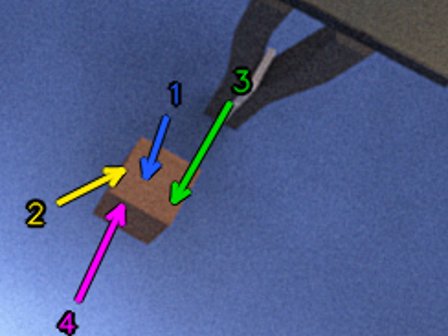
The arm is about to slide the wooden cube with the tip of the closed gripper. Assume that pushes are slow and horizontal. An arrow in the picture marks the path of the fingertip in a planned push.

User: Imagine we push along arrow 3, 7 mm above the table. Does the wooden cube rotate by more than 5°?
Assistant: Yes
